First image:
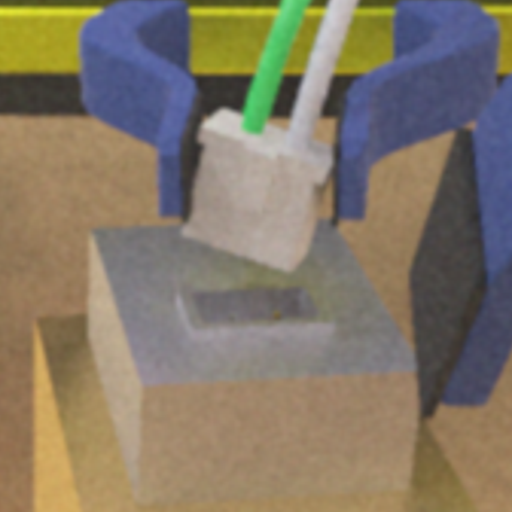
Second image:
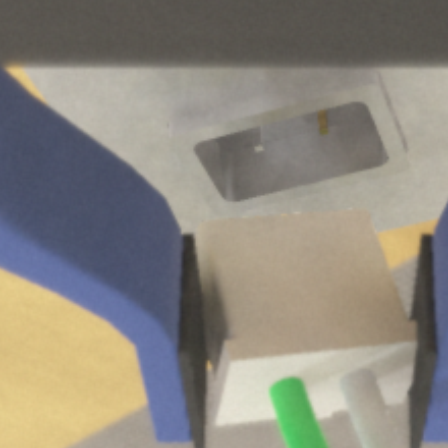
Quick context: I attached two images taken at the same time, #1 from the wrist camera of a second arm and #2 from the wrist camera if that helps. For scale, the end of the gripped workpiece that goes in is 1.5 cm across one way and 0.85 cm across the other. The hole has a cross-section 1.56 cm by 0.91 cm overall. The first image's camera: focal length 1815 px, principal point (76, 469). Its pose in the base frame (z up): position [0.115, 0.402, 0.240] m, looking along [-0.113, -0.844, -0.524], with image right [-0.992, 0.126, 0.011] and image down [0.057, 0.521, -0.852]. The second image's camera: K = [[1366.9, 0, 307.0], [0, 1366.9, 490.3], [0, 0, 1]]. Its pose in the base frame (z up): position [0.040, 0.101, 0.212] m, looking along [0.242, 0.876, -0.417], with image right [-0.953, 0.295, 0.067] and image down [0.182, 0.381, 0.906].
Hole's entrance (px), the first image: (255, 304)
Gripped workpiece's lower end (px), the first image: (243, 244)
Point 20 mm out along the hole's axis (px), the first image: (265, 159)
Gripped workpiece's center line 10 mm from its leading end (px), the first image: (264, 171)
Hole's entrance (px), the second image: (292, 154)
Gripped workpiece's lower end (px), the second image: (276, 245)
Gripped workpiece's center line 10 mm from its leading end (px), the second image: (307, 339)
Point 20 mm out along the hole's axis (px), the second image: (307, 352)
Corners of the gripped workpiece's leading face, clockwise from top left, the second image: (197, 218), (370, 205), (348, 269), (185, 284)
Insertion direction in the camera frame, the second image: [-0.07, -0.91, 0.42]
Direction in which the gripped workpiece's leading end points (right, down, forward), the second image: [-0.26, -0.85, 0.45]
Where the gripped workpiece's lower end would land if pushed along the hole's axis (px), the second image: (270, 162)
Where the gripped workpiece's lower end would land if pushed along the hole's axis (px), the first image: (239, 306)
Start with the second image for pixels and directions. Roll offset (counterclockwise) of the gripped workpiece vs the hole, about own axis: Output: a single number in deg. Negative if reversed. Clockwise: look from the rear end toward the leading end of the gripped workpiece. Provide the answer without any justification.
-29
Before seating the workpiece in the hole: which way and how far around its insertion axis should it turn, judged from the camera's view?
counterclockwise 29°
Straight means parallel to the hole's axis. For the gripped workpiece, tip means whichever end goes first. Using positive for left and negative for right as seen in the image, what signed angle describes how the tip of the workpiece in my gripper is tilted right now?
11°
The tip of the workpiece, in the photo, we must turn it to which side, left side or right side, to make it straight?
right
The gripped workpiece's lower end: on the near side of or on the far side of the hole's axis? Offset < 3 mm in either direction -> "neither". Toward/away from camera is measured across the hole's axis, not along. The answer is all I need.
neither
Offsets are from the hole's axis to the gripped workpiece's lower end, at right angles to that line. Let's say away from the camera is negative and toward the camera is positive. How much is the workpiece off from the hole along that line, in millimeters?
-0.9 mm
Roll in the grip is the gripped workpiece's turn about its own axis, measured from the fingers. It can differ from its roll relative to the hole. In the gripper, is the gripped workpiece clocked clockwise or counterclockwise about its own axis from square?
Clockwise
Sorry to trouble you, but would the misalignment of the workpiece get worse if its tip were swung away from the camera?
Yes
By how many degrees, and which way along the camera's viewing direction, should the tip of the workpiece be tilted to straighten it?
3° toward the camera
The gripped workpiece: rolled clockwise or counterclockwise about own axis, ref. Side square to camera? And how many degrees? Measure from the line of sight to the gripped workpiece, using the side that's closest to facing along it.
21 deg clockwise
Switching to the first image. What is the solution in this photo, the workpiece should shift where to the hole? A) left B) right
B
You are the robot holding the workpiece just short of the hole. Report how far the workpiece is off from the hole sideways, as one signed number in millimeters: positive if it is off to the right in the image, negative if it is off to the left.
-1.9 mm
